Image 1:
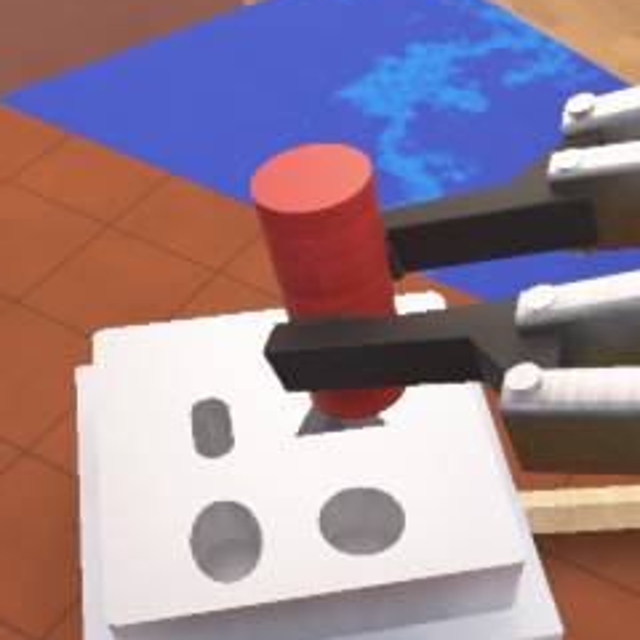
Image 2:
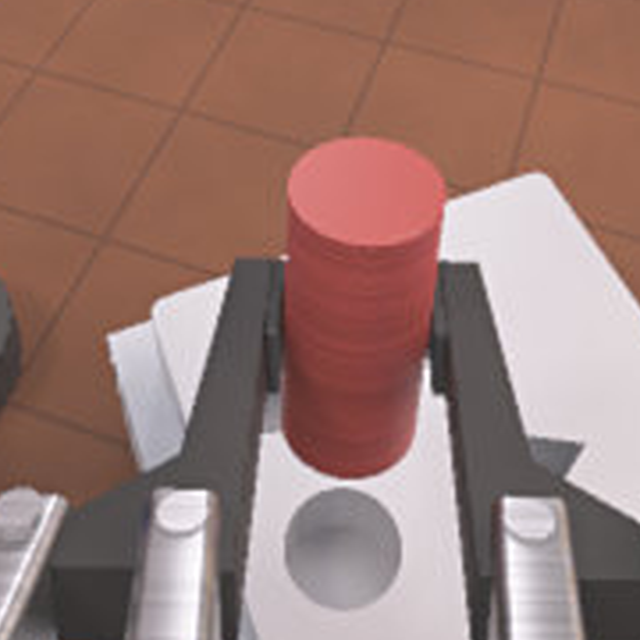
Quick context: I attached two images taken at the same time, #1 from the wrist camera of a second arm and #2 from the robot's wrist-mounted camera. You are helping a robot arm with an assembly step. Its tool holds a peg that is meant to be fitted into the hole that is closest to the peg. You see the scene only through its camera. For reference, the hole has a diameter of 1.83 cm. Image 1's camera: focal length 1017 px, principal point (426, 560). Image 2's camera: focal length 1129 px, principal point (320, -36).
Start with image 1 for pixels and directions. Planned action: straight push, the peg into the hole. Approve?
Not yet. Tilt the peg's top 9° to the right and 4° nearer to the camera, pivoting on its bottom. Then push it straight in.
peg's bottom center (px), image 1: (358, 384)
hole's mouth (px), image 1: (361, 520)
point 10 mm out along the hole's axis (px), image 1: (361, 490)
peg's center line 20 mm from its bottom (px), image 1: (336, 290)
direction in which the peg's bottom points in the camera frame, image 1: [0.12, 0.62, 0.77]
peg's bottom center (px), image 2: (348, 418)
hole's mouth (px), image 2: (342, 546)
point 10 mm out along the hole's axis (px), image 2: (344, 518)
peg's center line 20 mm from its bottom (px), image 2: (356, 312)
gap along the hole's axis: 40 mm
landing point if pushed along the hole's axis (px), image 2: (342, 546)
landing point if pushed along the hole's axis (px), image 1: (361, 520)
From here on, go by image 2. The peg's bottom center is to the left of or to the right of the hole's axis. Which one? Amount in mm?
0 mm
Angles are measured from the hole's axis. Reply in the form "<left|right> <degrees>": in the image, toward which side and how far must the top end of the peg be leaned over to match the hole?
left 2
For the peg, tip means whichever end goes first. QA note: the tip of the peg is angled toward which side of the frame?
Left
